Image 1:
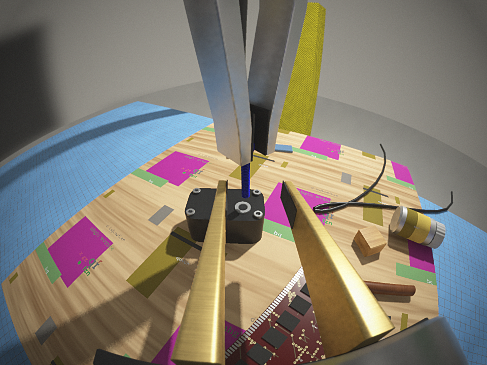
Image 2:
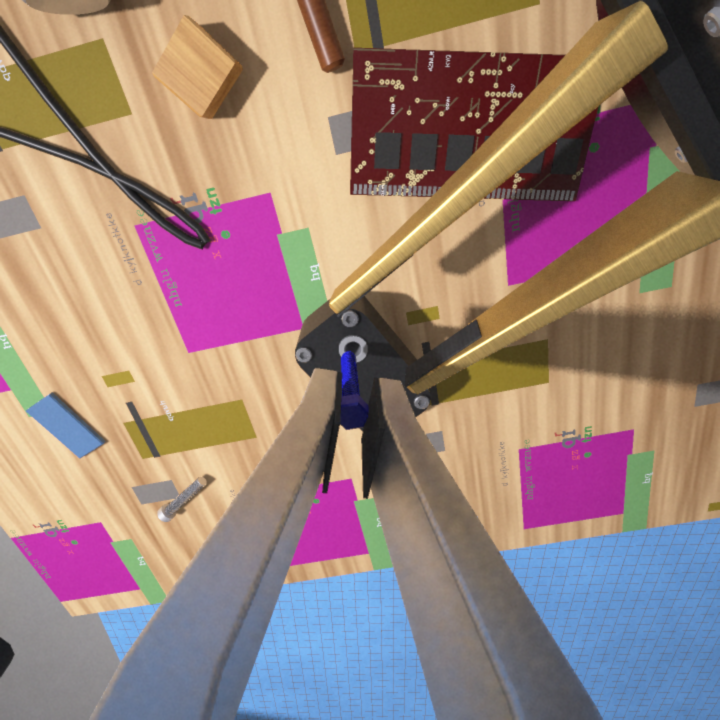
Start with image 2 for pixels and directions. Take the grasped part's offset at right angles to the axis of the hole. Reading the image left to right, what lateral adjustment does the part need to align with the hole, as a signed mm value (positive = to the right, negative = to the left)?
+1.8 mm
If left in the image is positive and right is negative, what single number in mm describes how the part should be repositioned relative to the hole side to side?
-1.8 mm
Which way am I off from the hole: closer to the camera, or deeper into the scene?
Closer to the camera.
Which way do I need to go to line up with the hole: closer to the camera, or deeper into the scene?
Deeper into the scene.
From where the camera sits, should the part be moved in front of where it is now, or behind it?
behind
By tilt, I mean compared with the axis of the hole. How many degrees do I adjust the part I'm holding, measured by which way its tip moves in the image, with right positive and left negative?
2°
